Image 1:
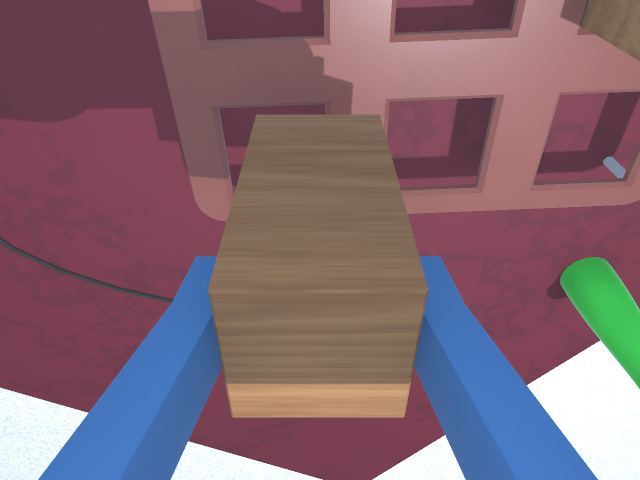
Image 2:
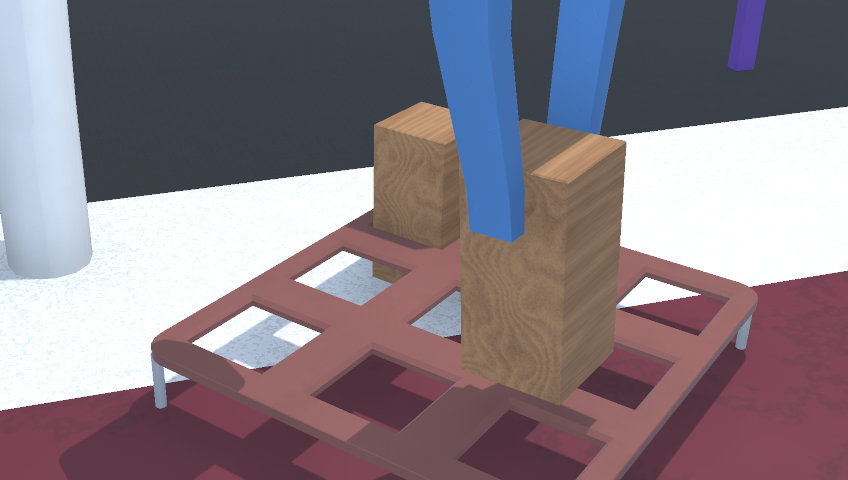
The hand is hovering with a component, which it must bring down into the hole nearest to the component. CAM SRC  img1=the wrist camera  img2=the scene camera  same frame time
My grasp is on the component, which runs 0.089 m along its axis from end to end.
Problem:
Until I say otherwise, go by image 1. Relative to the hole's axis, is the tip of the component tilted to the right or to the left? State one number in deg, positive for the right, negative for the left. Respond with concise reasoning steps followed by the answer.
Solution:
Tip at (318, 168)
50 mm back along its center line: (318, 251)
If it were straight, that would be at (323, 258)
The difference has a component of 5.7 px to the left
At about 3.45 px/mm, that's 5.7 / 3.45 = 1.7 mm
Its tail end leans asin(1.7 / 50) = 2° that way, so its tip points to the right
Answer: 2
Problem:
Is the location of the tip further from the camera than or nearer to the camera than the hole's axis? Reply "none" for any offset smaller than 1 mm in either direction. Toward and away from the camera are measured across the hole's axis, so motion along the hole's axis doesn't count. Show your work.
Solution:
Image 1: tip at (318, 168), hole at (276, 156)
Image 2: tip at (538, 361), hole at (531, 446)
Let g be the gap along the axis, d the offset away from image 1's camera, and s the offset to the right in image 1
s ≈ 16.8 mm
In image 1 it looks 3.2 mm out along the axis: 0.5 g + 0.87 d - 0.07 s = 3.2
In image 2 it looks 32.5 mm out along the axis: 0.79 g - 0.3 d + 0.53 s = 32.5
Solving: g = 26.1 mm, d = -10.0 mm
Answer: nearer
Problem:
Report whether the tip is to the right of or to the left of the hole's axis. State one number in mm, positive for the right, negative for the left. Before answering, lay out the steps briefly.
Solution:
Tip at (318, 168), hole at (276, 156)
Gap along the axis ≈ 26.1 mm
Pushed straight in, it lands at (316, 136)
Its miss has a component of 39.6 px to the right
Scale that way ≈ 2.37 px/mm
Offset = 39.6 / 2.37 = 16.7 mm
Answer: 16.7
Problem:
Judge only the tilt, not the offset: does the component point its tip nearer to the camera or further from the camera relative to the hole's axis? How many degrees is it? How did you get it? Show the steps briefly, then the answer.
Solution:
Tip at (318, 168)
50 mm back along its center line: (318, 251)
If it were straight, that would be at (323, 258)
The difference has a component of 6.0 px nearer to the camera
At about 2.6 px/mm, that's 6.0 / 2.6 = 2.3 mm
Its tail end leans asin(2.3 / 50) = 3° that way, so its tip points further from the camera
Answer: further, 3 deg
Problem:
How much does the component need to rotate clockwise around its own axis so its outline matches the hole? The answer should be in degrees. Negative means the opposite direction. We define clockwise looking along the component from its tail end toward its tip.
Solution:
-2
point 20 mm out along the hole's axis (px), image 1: (274, 181)
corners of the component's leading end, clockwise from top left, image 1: (258, 115), (378, 115), (370, 215), (266, 215)
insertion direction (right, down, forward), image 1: [-0.03, -0.63, 0.78]
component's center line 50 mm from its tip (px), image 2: (541, 247)
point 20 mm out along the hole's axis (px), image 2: (535, 403)
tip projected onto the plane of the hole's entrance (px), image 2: (533, 416)
